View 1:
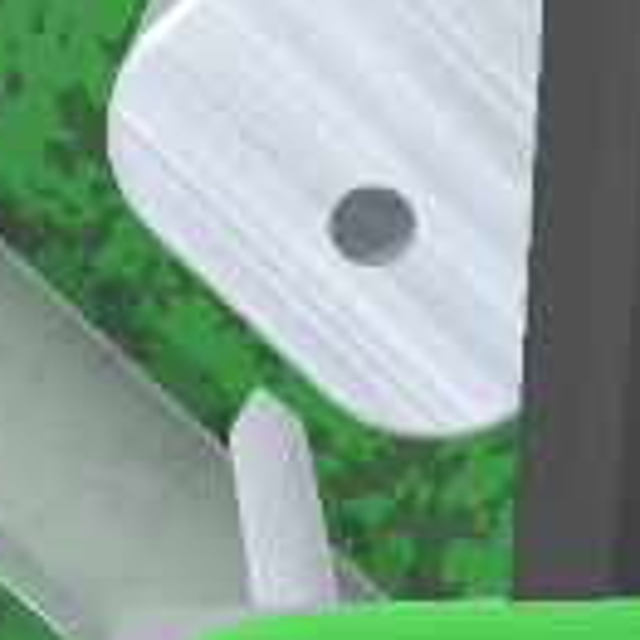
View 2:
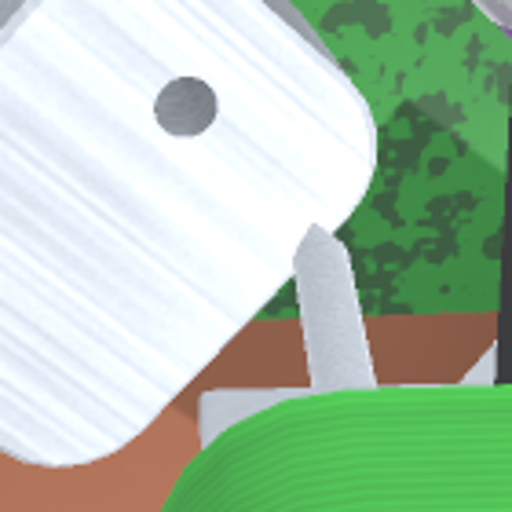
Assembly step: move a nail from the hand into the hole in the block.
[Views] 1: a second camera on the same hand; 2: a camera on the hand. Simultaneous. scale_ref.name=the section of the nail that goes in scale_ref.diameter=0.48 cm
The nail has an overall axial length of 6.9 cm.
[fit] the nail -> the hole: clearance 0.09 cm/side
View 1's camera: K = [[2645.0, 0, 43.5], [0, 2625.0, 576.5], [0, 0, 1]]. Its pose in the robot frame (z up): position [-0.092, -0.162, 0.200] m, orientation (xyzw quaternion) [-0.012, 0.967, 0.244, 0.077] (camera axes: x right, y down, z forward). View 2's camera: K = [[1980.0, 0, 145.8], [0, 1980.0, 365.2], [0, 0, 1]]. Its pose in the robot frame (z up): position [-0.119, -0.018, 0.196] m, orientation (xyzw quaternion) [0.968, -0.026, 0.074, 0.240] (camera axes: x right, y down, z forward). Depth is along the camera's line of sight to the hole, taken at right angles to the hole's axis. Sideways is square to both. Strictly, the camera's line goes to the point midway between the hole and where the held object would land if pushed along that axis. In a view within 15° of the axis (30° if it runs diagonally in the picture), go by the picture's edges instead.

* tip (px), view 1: (259, 392)
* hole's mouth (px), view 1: (372, 226)
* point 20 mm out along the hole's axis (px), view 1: (359, 326)
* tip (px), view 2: (314, 226)
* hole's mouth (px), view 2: (186, 107)
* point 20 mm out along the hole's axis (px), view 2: (223, 181)
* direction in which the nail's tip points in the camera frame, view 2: [0.00, -0.47, 0.88]
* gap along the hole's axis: 32 mm
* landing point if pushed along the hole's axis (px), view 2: (243, 102)
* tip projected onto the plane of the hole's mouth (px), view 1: (294, 224)
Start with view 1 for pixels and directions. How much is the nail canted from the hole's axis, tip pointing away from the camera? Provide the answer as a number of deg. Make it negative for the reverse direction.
1
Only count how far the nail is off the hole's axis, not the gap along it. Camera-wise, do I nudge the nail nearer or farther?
nearer
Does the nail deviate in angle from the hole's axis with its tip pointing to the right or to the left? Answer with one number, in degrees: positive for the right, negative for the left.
-9
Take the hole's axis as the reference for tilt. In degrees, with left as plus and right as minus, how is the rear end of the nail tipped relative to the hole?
-9°
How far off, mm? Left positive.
6 mm
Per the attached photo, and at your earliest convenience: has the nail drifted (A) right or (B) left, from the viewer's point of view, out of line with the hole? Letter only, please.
B
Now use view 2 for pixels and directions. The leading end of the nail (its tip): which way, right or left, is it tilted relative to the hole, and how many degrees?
Right, 8°
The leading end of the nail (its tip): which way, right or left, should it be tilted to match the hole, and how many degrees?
Left, 8°
